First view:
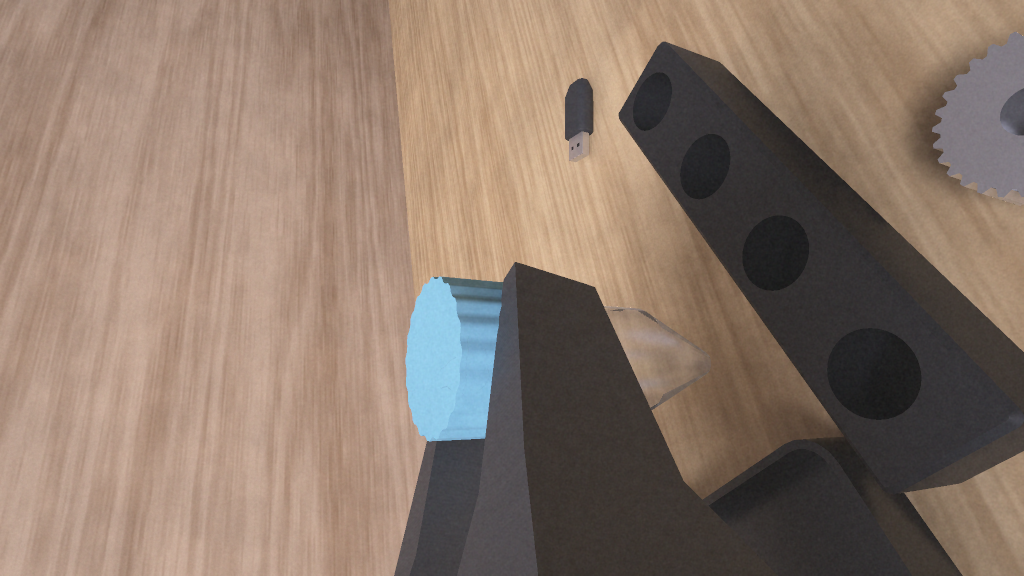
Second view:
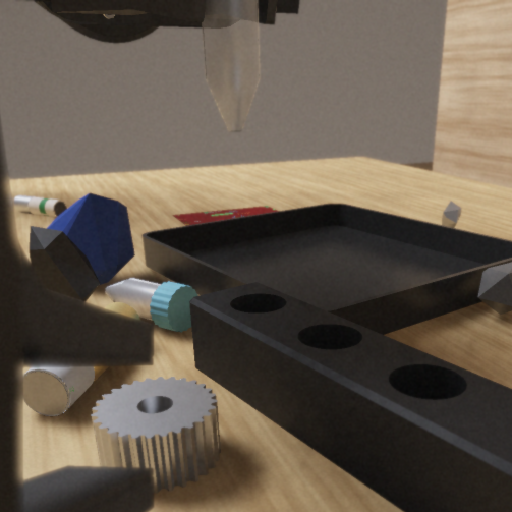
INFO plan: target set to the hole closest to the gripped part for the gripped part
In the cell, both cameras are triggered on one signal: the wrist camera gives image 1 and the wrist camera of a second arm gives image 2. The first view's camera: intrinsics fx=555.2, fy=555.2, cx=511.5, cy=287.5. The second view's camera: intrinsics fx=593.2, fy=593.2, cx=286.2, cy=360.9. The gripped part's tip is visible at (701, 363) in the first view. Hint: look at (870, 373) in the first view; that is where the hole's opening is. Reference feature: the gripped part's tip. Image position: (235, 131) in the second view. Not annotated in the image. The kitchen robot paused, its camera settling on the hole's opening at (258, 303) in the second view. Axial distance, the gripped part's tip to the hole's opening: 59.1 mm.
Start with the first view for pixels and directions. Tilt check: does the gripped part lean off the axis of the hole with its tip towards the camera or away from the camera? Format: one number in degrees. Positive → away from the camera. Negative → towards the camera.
0
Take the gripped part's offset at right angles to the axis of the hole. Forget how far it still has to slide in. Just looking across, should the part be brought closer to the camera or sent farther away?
farther away
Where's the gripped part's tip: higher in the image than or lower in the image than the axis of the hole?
higher
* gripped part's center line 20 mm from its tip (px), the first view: (607, 361)
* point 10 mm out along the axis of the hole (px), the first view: (844, 373)
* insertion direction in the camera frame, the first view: [0.88, 0.08, 0.46]
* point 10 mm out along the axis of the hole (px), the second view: (257, 276)
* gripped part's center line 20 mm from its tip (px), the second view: (232, 61)
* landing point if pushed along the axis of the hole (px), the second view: (243, 304)
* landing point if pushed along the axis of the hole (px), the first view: (896, 367)
